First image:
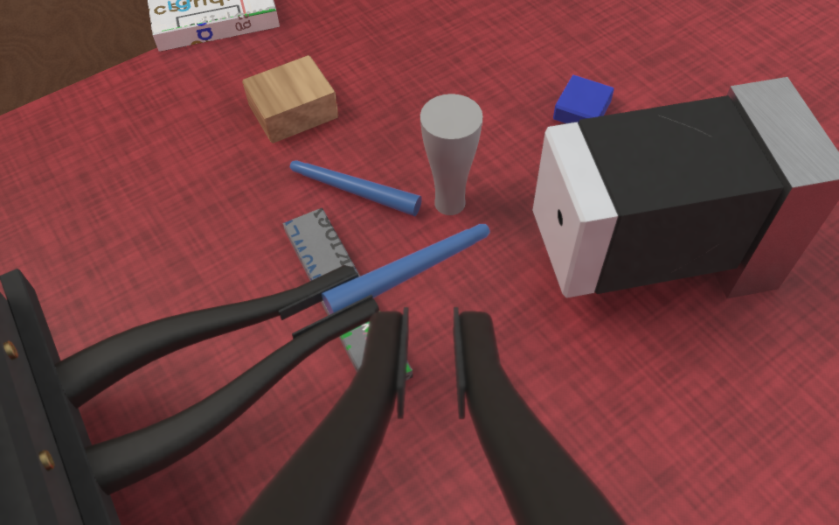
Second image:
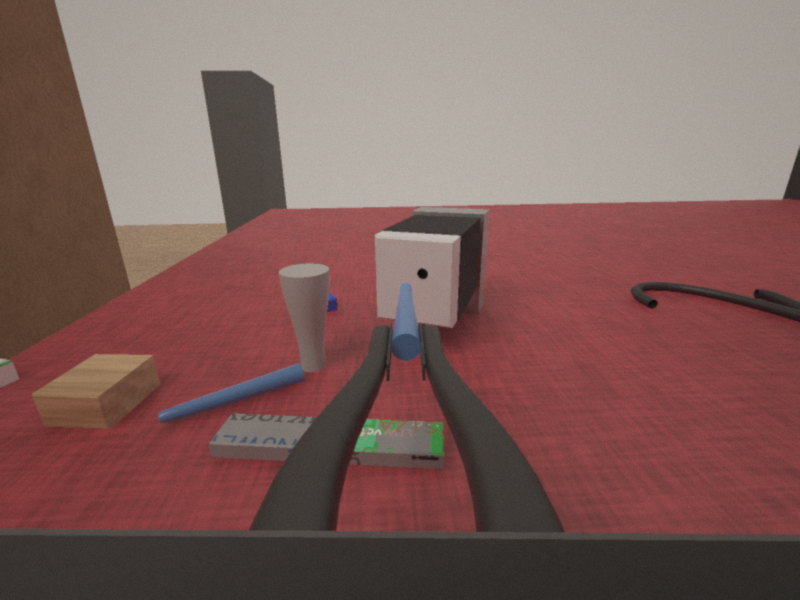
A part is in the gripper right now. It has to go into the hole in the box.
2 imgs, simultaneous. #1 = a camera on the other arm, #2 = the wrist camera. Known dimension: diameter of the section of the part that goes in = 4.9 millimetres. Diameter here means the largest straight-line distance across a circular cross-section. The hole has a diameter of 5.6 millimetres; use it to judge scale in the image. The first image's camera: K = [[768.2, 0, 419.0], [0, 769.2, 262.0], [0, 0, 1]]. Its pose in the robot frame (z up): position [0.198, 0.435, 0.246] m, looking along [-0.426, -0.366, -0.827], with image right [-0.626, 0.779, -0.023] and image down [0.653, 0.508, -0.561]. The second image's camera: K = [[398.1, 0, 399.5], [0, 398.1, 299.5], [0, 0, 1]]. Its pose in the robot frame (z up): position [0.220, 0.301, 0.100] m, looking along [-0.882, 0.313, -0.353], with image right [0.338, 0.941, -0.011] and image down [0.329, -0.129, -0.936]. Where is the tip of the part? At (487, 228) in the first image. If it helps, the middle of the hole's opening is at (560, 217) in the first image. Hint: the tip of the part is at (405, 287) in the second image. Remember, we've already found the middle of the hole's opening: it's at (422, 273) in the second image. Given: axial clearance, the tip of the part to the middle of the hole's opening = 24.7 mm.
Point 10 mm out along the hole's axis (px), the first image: (530, 222)
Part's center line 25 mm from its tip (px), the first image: (420, 261)
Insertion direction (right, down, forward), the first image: [0.98, -0.17, 0.09]
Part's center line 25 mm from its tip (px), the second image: (405, 307)
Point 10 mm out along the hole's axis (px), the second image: (416, 279)
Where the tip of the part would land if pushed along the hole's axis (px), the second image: (423, 271)
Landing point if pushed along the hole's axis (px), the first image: (560, 215)
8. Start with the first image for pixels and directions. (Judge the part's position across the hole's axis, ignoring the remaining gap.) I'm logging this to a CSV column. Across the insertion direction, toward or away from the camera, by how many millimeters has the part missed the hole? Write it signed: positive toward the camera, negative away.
1.3
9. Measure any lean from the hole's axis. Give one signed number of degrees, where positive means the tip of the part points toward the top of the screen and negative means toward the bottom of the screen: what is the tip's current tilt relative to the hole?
14.9
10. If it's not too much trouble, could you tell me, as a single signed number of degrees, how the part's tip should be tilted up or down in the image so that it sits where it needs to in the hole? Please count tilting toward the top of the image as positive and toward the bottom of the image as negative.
-14.9°
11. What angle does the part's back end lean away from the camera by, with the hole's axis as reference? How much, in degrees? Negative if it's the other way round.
-12.8
